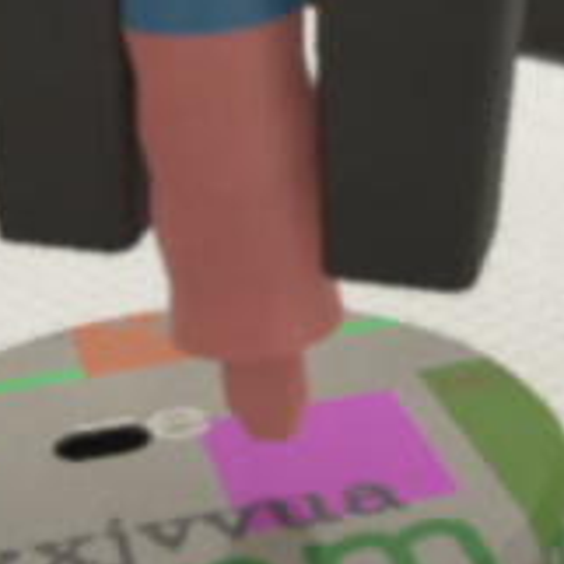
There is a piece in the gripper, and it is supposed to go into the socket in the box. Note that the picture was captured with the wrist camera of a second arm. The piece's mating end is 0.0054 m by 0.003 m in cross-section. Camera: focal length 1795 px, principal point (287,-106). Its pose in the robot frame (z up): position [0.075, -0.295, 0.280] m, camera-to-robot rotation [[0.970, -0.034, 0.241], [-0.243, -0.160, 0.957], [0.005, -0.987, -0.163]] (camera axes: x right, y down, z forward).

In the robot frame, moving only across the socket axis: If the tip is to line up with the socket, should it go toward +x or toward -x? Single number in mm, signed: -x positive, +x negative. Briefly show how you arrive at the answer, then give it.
Move to the right ≈ -10.7 mm, along [0.99, -0.15, 0.07]
Move away from the viewer ≈ 5.9 mm, along [0.15, 0.99, 0.01]
x: -10.7 × 0.99 + 5.9 × 0.15 = -9.7 mm
So: 9.7

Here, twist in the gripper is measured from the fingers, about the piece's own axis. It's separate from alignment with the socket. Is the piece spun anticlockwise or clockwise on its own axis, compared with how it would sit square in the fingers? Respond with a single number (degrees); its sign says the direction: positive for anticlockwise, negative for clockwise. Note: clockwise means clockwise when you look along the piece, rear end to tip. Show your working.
Across its tip, its midline runs from (249,434) to (294,435)
Square in the fingers, that would run from (249,434) to (294,435)
So it's rolled about 0°
So: 0

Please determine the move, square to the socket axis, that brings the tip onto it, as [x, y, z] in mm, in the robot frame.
[-9.6, 7.4, -0.7]

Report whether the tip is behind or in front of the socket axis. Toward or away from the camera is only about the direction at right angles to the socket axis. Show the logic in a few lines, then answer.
Tip at (272,435), socket at (102,442)
Gap along the axis ≈ 2.3 mm
Pushed straight in, it lands at (274,469)
Its miss has a component of 44.4 px toward the viewer
Scale that way ≈ 7.56 px/mm
Offset = 44.4 / 7.56 = 5.9 mm
So: in front

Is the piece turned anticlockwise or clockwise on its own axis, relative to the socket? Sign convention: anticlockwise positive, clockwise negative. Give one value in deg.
-31

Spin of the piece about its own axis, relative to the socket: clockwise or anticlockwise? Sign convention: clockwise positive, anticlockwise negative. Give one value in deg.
31

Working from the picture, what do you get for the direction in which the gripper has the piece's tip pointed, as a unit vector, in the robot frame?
[0.13, 0.00, -0.99]

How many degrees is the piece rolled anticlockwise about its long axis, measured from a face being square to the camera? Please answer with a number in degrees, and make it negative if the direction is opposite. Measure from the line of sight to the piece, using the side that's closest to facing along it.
-21

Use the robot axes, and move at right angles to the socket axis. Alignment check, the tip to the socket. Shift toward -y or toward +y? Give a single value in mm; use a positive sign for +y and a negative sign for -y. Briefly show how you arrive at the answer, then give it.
Move to the right ≈ -10.7 mm, along [0.99, -0.15, 0.07]
Move away from the viewer ≈ 5.9 mm, along [0.15, 0.99, 0.01]
y: -10.7 × -0.15 + 5.9 × 0.99 = 7.4 mm
So: 7.4

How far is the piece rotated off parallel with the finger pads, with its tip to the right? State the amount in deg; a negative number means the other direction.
7

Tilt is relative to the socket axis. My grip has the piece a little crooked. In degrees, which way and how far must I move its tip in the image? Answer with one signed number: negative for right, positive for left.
3°

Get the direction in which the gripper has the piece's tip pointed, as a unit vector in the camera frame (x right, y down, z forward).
[0.12, 0.97, 0.19]

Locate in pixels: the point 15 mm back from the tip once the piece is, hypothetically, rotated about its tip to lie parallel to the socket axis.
(255,203)
